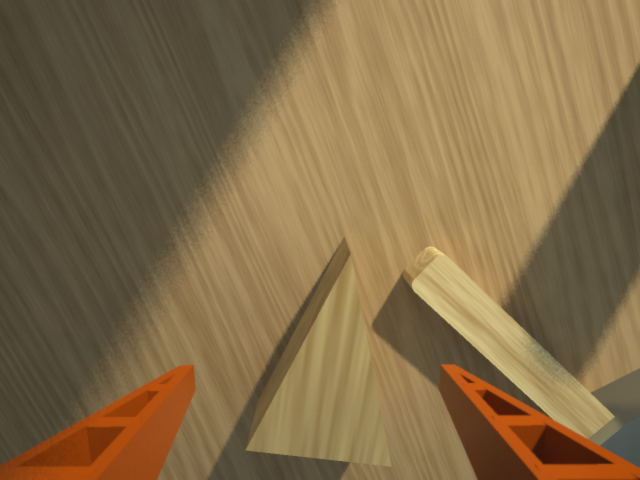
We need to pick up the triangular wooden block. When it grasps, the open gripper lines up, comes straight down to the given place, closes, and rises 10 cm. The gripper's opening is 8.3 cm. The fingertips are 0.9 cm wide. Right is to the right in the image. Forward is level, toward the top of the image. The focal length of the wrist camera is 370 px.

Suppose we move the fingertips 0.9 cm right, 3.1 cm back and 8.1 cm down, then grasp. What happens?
It's held firmly, and lifts cleanly.

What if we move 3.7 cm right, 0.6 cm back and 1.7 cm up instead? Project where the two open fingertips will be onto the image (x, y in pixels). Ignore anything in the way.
(302, 427) and (579, 426)

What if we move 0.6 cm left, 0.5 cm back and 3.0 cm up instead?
(136, 460) and (453, 458)

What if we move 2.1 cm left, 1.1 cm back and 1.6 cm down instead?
(155, 380) and (369, 379)

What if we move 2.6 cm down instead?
(215, 341) and (418, 341)

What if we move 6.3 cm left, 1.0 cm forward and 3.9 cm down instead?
(76, 306) and (267, 306)

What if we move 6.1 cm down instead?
(234, 309) and (400, 309)

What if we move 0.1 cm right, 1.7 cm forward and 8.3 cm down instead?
(243, 264) and (394, 264)
